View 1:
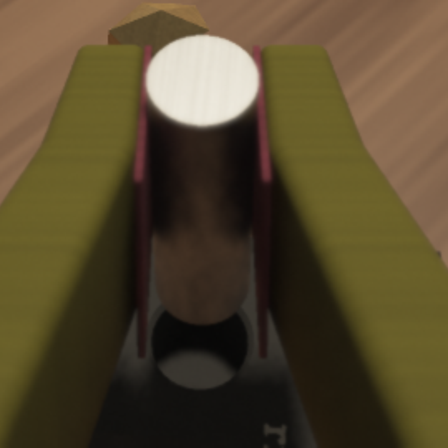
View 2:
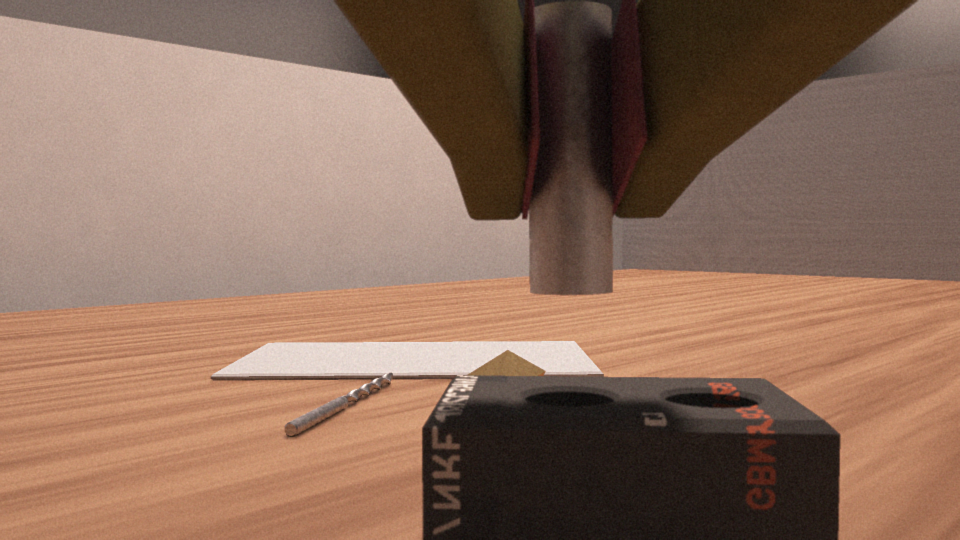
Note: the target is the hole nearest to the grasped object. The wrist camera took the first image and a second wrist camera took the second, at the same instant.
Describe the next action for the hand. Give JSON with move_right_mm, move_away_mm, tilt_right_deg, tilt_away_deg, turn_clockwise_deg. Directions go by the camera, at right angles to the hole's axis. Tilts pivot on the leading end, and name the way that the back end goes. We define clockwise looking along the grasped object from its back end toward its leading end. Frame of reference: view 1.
{"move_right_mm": -0.2, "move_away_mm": 0.3, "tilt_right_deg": 1, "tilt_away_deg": 0, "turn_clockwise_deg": 0}
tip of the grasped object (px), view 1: [202, 280]
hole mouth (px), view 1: [199, 338]
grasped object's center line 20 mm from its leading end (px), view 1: [202, 178]
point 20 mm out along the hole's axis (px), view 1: [201, 248]
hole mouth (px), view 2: [569, 395]
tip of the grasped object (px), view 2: [571, 292]
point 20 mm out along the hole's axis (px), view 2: [569, 245]
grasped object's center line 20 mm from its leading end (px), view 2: [569, 140]
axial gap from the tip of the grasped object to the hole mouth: 13.9 mm
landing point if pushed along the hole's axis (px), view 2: [571, 395]
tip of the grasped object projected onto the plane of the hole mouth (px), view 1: [201, 340]
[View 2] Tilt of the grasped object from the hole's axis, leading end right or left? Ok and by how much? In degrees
1° right
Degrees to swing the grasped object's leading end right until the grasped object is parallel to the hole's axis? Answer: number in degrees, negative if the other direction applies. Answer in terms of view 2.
-1
